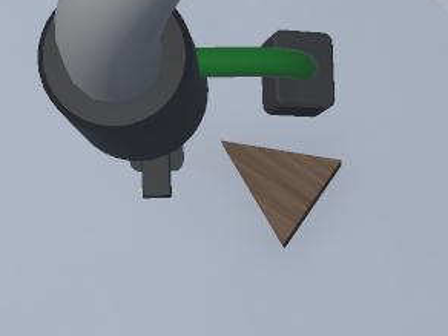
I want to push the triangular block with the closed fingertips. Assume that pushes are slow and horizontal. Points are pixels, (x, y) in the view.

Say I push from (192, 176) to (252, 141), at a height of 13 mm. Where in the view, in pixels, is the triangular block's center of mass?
(282, 184)

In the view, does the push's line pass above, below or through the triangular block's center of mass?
Above it

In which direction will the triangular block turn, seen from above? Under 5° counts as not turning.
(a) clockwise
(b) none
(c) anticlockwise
a
